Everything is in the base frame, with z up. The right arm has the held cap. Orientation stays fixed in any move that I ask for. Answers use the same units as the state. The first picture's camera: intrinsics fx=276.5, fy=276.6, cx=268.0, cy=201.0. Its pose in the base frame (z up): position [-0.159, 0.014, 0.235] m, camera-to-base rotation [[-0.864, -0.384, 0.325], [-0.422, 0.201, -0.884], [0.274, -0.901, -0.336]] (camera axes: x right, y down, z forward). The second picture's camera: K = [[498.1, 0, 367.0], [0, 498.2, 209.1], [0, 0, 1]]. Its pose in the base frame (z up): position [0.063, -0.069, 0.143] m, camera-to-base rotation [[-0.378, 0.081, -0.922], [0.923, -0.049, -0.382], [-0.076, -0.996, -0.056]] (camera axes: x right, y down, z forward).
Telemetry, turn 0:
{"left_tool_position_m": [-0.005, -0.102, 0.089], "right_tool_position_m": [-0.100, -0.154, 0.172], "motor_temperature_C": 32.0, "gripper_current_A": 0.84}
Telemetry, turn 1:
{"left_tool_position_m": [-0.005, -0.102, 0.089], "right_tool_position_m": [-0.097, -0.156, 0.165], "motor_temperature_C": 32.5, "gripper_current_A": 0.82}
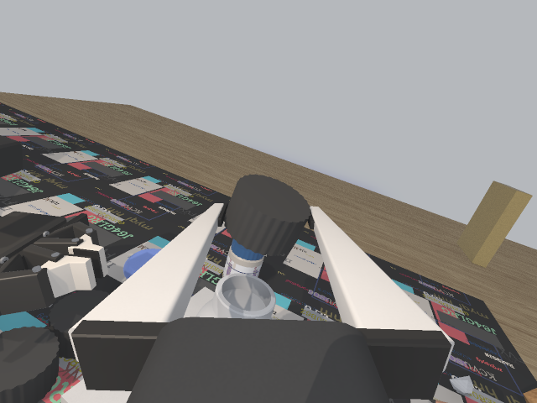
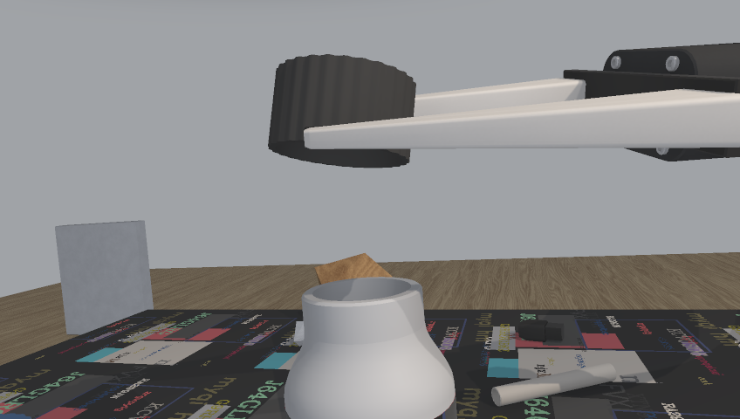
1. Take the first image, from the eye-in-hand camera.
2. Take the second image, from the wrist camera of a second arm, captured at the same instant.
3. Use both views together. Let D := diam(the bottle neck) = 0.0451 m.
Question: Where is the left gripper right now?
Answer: [-0.005, -0.102, 0.089]
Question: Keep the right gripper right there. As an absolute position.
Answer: [-0.097, -0.156, 0.165]
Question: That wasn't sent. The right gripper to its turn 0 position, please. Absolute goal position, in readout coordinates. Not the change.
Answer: [-0.100, -0.154, 0.172]
